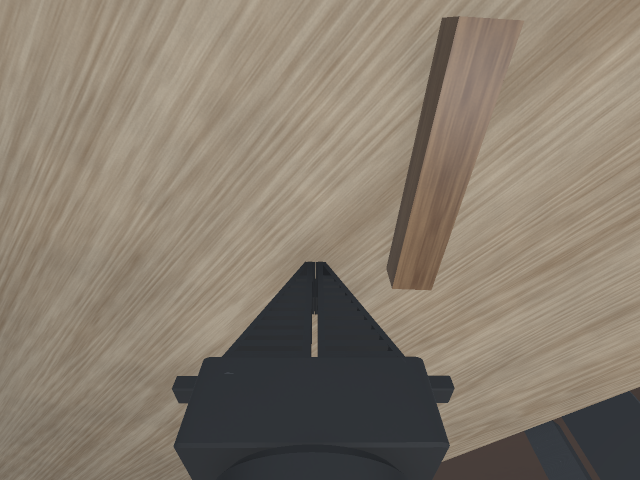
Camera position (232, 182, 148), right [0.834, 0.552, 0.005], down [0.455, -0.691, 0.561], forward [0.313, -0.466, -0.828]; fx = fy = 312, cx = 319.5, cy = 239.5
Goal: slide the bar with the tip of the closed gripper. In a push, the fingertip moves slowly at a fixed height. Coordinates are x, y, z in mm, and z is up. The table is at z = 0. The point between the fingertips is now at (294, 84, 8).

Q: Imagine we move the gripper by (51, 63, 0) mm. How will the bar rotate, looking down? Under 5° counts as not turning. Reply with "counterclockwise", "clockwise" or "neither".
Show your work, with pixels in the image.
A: The push goes from (315, 270) to (459, 233).
In the image, it goes mostly right.
The center of mass is at (435, 179).
The push's line passes below the center of mass.
Pushing right, below the center of mass, turns it counterclockwise.
Answer: counterclockwise
